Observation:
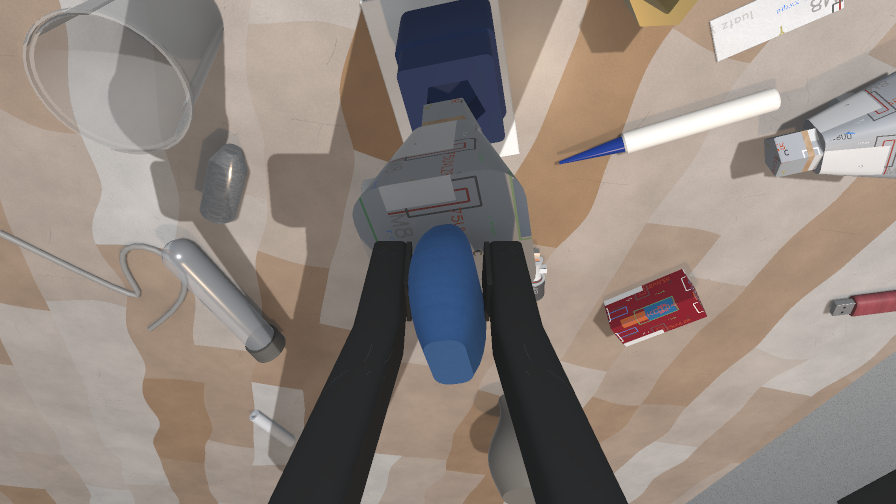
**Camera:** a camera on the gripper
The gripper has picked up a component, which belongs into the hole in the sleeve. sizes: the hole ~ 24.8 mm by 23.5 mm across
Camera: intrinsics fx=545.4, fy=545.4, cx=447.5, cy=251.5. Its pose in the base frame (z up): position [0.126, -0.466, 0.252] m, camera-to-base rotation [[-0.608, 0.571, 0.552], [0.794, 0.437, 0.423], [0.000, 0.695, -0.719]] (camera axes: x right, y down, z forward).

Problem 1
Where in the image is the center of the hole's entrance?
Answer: [453, 108]
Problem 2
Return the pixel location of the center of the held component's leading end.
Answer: [448, 123]
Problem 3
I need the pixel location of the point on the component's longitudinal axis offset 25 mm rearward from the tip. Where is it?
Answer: [448, 166]
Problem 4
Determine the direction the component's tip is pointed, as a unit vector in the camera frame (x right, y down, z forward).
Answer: [0.00, -0.69, 0.72]
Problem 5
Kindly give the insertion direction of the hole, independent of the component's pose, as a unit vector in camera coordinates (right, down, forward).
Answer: [0.00, -0.69, 0.72]
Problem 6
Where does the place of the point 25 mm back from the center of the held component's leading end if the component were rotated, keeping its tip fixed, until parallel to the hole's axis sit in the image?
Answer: [448, 166]
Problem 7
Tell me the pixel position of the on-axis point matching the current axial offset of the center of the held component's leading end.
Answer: [453, 153]
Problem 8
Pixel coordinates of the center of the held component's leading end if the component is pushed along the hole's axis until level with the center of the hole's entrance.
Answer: [448, 80]
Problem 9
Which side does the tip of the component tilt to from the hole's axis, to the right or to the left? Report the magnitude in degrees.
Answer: 0 degrees
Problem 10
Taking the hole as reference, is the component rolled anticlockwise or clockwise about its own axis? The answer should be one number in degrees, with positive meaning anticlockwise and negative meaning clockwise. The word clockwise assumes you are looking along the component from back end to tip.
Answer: 0
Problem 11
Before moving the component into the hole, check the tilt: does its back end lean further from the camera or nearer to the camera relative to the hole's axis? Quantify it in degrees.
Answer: 0 degrees
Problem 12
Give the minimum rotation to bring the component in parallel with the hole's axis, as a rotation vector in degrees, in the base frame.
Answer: [0, 0, 0]
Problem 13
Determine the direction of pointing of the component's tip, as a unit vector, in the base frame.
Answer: [0.00, 0.00, -1.00]
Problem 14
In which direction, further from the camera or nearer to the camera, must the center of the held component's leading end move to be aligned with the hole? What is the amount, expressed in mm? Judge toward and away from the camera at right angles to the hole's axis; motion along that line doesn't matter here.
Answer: 11.8 mm further
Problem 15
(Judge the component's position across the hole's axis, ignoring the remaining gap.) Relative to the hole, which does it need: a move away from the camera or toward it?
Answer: away
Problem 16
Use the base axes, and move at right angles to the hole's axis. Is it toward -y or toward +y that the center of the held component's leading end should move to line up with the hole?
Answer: +y
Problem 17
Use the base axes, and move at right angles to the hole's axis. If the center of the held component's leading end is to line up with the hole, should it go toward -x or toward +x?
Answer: +x
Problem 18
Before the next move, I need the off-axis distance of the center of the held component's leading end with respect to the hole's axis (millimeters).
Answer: 11.9
